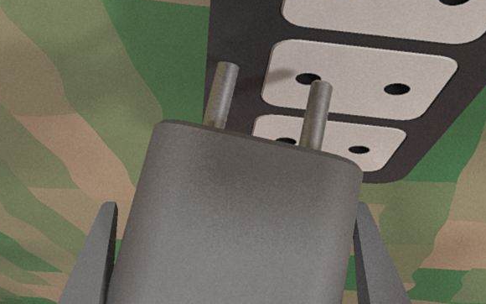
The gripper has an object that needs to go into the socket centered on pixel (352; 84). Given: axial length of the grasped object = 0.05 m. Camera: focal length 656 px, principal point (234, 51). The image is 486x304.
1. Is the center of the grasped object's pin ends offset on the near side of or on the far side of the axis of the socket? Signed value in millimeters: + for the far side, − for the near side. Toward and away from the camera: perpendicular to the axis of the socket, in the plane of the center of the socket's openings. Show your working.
Tip at (275, 73), socket at (352, 84)
Gap along the axis ≈ 3.7 mm
Pushed straight in, it lands at (276, 57)
Its miss has a component of 24.3 px to the near side
Scale that way ≈ 2.36 px/mm
Offset = 24.3 / 2.36 = 10.3 mm
So: -10.3
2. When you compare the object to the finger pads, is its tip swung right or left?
right
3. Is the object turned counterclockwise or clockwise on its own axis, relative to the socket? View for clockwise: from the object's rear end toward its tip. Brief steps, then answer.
Across its tip, its midline runs from (218, 61) to (332, 85)
Matched to the socket, that would run from (218, 59) to (332, 86)
So it's rolled about 4° counterclockwise
So: counterclockwise
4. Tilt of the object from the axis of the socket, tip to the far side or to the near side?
near side
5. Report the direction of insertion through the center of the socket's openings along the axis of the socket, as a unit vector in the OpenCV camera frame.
[0.09, -0.86, 0.51]
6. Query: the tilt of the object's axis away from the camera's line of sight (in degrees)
71 degrees
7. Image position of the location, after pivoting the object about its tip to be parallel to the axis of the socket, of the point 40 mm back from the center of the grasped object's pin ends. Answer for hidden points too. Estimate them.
(261, 281)
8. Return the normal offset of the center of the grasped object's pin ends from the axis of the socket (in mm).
18.9 mm
